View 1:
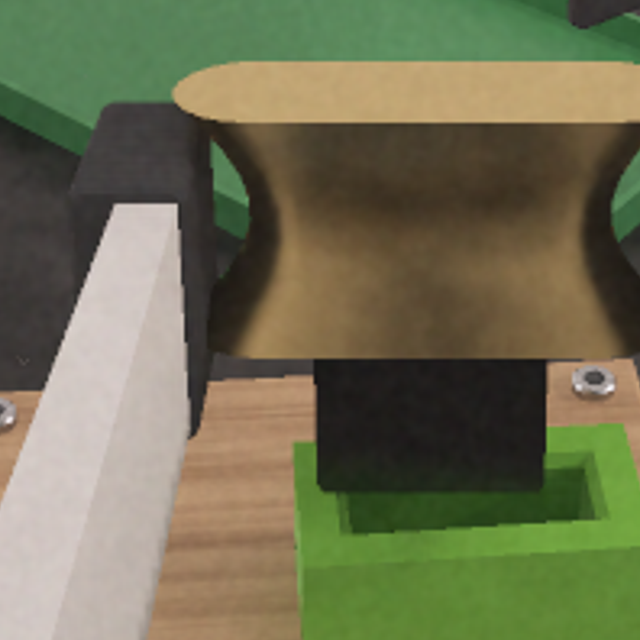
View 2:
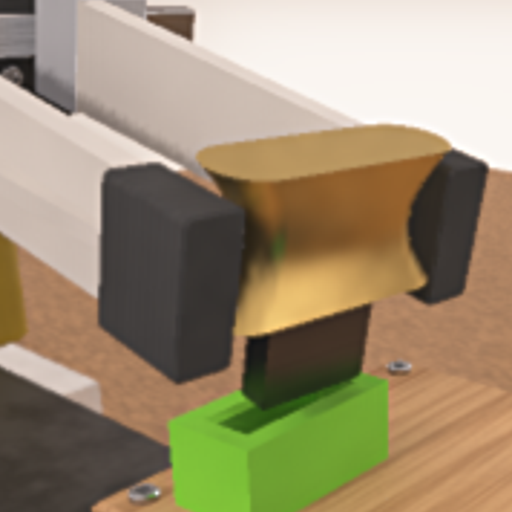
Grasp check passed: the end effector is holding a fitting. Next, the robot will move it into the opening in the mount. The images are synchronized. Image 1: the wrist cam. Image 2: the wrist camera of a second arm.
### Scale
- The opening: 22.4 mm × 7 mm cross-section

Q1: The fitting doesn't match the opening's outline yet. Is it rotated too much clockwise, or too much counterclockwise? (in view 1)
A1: It's rotated too much clockwise.
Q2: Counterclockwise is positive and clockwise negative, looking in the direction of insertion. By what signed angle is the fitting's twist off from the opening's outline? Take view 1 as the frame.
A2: -6°
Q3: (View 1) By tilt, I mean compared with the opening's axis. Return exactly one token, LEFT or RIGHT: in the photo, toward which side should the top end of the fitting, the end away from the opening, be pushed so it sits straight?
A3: RIGHT
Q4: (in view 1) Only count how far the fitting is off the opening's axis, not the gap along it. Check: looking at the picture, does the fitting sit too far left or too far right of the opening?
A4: Too far left
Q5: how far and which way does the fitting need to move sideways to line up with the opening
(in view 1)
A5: 3.6 mm right
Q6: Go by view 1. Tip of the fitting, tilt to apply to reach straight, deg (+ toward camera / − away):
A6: -11°
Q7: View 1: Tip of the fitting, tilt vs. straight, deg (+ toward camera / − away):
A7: 11°
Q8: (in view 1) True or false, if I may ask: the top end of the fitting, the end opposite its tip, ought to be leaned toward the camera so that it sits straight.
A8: True
